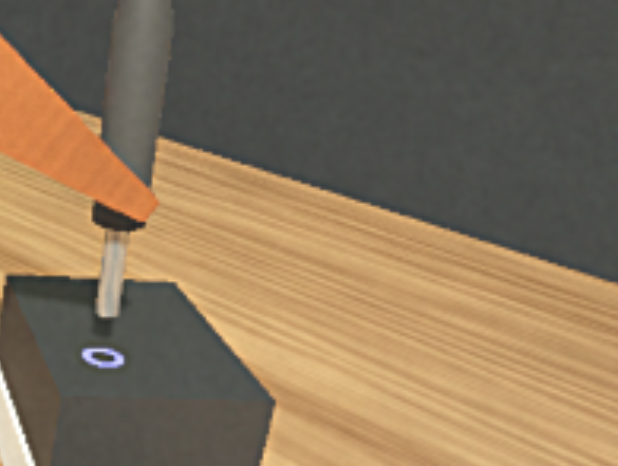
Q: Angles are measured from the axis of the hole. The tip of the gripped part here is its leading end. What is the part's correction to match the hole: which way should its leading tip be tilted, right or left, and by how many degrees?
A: Left, 2 degrees
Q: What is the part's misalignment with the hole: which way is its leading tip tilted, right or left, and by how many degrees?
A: Right, 2 degrees
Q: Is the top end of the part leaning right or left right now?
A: Left
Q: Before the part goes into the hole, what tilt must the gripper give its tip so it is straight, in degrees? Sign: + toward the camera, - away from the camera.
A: +7°
